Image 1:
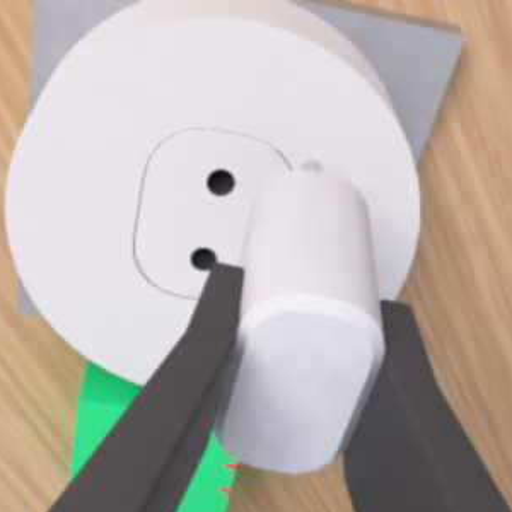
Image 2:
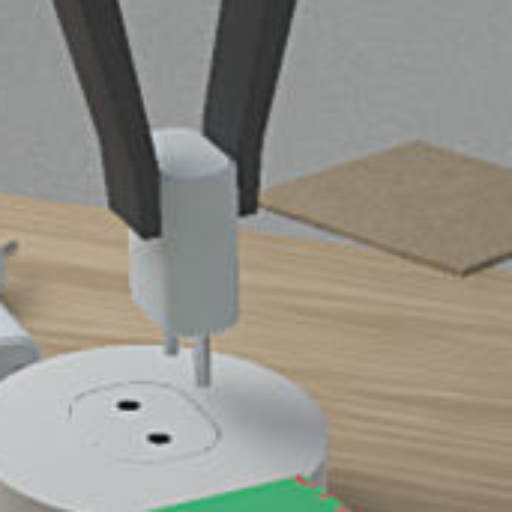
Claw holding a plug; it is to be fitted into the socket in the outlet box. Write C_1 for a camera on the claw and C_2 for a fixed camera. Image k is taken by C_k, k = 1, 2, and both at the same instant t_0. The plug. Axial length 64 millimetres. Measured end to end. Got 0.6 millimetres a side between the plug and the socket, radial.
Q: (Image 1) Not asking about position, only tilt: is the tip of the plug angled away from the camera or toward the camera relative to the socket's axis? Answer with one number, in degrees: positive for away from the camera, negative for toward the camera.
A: 1.1
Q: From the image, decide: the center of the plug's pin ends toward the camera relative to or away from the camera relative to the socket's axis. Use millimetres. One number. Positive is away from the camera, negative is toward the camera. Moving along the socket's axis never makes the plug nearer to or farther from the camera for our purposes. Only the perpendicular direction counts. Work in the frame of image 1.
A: -5.2
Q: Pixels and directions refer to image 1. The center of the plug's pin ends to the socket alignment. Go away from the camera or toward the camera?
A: away
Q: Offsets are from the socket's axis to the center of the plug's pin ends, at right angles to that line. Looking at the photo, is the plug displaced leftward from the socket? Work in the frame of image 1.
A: No
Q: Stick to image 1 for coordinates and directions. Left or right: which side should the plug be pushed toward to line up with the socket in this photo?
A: left
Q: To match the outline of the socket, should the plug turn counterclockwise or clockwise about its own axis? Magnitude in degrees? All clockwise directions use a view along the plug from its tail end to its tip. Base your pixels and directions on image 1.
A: 0.0°
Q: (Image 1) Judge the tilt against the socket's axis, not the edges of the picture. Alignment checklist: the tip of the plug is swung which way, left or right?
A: right
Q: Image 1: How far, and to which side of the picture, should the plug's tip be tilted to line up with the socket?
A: 3.8° to the left
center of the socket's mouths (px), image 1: [211, 222]
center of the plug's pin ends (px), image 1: [299, 211]
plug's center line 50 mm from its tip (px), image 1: [295, 346]
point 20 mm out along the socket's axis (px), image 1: [209, 268]
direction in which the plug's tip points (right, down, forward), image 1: [0.12, -0.62, 0.77]
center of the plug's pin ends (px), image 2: [187, 369]
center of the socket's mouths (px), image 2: [143, 421]
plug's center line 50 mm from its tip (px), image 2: [182, 200]
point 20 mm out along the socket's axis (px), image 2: [146, 353]
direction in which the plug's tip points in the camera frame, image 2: [0.00, 0.91, 0.42]
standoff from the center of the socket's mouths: 7.1 mm
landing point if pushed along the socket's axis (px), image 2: [186, 392]
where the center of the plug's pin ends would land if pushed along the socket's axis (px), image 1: [297, 196]
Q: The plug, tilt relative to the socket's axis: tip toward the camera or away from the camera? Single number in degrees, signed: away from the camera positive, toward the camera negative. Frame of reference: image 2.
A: 1.7
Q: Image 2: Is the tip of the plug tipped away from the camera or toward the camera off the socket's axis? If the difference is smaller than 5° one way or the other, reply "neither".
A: neither
